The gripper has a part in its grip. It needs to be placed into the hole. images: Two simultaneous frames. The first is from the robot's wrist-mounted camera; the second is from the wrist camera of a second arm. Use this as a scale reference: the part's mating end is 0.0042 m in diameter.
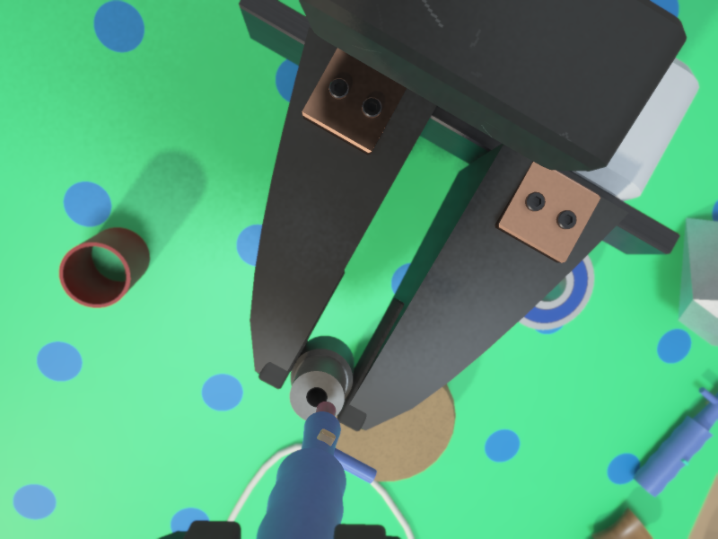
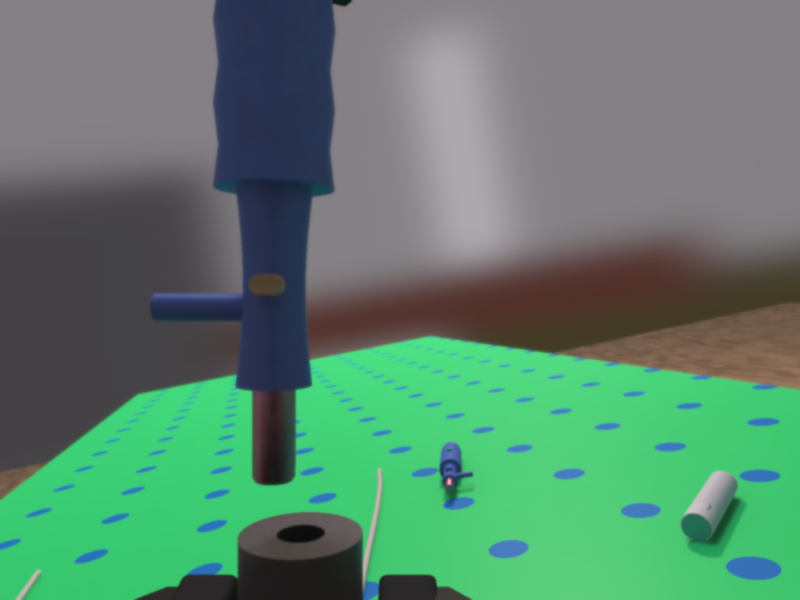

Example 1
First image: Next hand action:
Shift the part 2.7 mm left. Then slide it straight in.
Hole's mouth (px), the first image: [316, 397]
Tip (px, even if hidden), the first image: [326, 409]
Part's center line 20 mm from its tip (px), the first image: [316, 455]
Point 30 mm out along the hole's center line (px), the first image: [299, 465]
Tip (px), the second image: [273, 479]
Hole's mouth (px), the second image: [301, 533]
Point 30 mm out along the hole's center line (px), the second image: [300, 234]
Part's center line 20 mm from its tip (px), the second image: [274, 277]
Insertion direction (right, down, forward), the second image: [0.00, 1.00, 0.01]
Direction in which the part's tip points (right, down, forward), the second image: [-0.01, 1.00, 0.01]
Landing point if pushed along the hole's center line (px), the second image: [274, 536]
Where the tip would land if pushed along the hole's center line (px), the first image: [328, 399]
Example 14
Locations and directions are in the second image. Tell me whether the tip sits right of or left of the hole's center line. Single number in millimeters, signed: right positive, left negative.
-2.6
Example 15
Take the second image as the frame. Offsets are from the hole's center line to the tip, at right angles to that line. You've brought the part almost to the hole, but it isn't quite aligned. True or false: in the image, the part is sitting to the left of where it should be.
True
